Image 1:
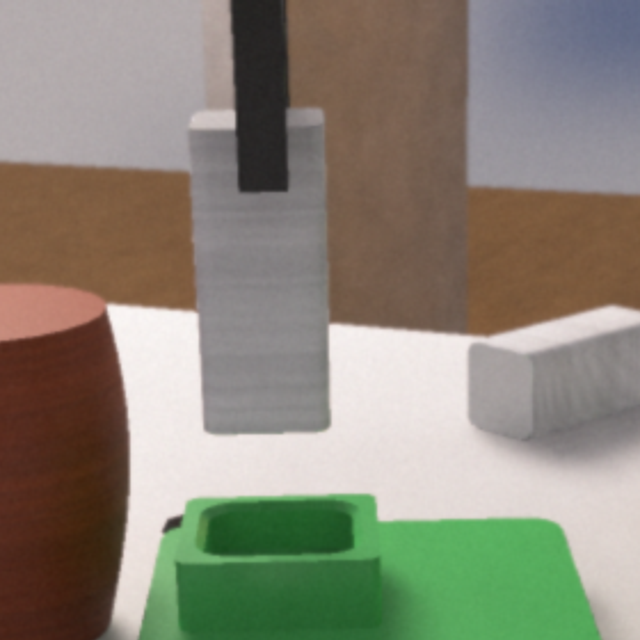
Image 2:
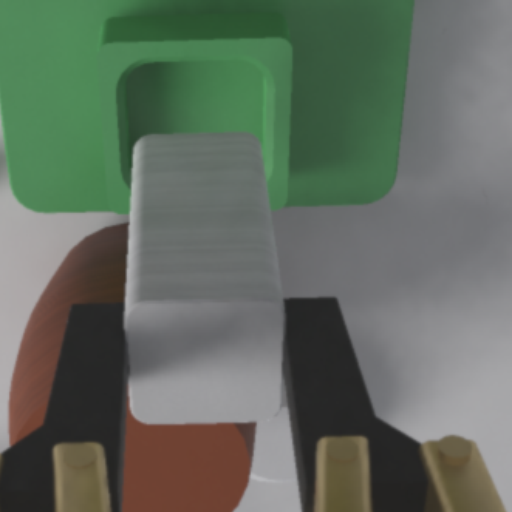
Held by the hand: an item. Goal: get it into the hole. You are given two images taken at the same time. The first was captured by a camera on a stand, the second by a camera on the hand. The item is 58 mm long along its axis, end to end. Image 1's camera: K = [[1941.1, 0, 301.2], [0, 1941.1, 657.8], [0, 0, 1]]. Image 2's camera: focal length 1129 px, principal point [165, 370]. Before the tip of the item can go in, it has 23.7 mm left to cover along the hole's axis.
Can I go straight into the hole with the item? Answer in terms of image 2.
Yes. It's lined up and straight, so guide it straight in.
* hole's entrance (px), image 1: [279, 526]
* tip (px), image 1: [268, 416]
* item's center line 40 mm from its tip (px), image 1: [260, 216]
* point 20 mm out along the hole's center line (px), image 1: [276, 433]
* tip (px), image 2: [198, 189]
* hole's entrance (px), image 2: [195, 130]
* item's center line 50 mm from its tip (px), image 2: [204, 334]
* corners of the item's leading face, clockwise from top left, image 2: [132, 134], [261, 130], [259, 241], [138, 244]
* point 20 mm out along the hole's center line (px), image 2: [197, 174]
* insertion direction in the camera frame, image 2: [0.01, -0.61, 0.79]
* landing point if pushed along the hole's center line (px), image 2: [196, 136]
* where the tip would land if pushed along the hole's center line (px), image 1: [272, 527]
